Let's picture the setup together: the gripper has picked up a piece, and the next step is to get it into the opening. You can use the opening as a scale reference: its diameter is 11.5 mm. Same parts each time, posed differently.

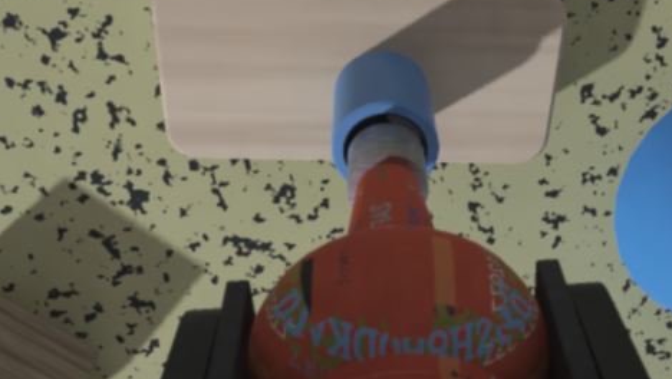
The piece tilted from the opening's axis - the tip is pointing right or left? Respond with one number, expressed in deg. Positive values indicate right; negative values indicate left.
0.0
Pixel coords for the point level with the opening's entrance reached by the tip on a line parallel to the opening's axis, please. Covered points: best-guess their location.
(385, 151)
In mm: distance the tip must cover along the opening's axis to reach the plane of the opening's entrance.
1 mm

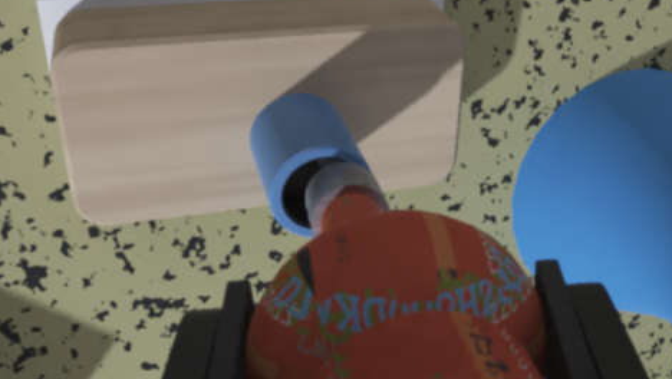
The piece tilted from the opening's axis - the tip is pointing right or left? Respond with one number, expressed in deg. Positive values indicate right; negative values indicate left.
2.7
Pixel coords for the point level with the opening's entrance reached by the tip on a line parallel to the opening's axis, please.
(340, 191)
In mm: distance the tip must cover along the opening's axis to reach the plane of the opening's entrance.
1 mm
